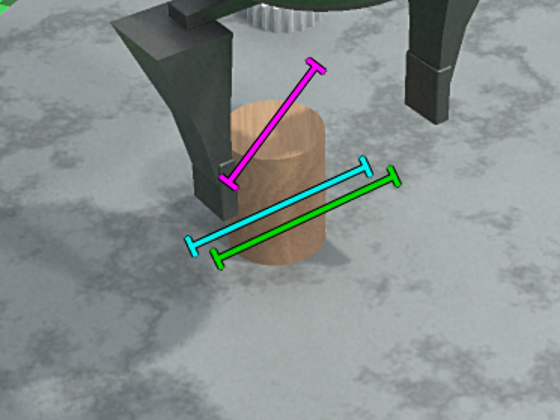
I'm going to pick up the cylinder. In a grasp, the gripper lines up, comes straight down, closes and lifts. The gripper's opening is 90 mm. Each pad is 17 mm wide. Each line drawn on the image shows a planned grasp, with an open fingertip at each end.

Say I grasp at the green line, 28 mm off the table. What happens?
A finger catches its edge, and pushes it aside.
